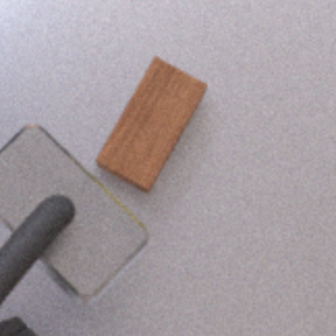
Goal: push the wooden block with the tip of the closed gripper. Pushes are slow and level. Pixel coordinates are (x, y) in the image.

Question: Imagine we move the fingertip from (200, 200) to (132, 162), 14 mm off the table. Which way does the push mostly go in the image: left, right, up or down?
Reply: left

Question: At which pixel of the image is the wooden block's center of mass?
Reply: (151, 125)

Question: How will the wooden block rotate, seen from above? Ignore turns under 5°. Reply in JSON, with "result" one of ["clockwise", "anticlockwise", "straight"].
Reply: {"result": "clockwise"}
